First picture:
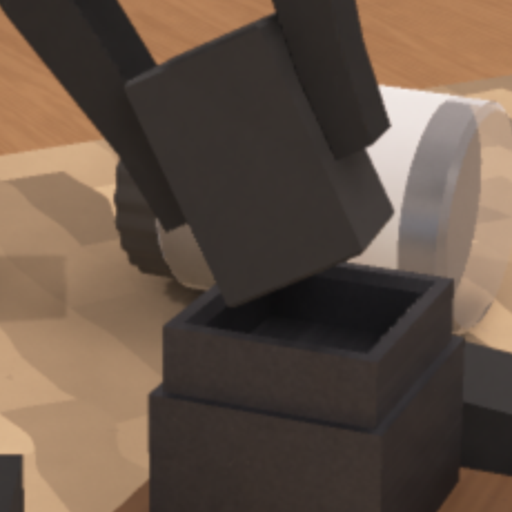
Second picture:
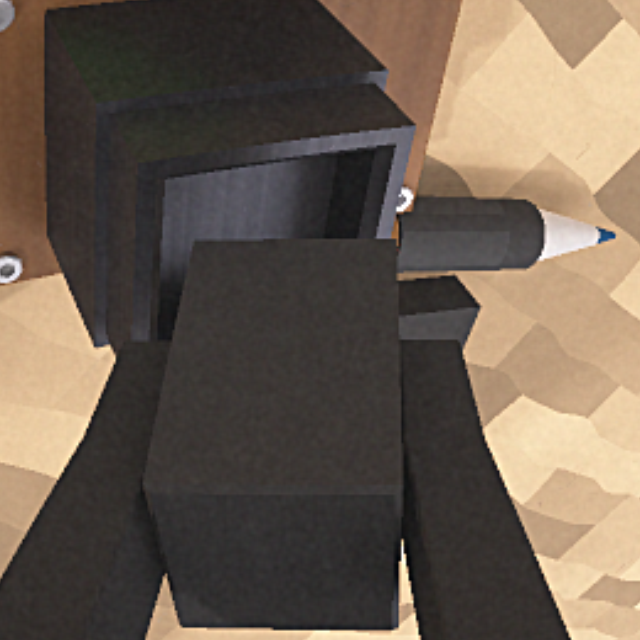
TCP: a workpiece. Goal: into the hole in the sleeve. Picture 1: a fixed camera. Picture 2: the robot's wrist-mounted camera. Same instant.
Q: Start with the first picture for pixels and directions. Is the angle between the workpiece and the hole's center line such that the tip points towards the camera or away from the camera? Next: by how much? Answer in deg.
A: towards, 11.9°

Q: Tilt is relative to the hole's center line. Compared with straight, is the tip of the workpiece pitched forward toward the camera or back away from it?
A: The tip is pitched forward toward the camera.

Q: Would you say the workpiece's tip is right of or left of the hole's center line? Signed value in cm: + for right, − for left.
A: 0.02

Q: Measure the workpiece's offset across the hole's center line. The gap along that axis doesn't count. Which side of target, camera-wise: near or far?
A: Near.

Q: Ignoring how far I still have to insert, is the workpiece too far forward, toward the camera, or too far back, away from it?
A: It's too far forward.

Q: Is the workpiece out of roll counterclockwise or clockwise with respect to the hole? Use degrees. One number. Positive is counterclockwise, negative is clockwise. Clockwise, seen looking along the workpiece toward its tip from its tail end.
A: 9.9

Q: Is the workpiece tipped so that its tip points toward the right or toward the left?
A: Its tip points toward the right.
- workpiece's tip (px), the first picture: x=315, y=260
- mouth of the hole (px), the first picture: x=314, y=301
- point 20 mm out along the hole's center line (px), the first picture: x=315, y=201
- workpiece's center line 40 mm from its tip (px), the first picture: x=224, y=65
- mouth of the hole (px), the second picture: x=267, y=261
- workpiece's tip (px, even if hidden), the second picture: x=299, y=313
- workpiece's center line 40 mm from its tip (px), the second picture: x=282, y=534
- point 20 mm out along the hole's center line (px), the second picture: x=326, y=350
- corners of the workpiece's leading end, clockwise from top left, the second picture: x=200, y=241, x=391, y=240, x=389, y=379, x=219, y=379
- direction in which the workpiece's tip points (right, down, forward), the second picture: [0.00, -0.70, 0.71]
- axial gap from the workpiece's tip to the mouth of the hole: 0.94 cm
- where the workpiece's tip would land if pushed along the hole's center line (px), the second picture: x=273, y=273
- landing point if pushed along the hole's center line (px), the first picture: x=314, y=307

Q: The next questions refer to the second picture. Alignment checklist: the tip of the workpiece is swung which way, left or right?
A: right
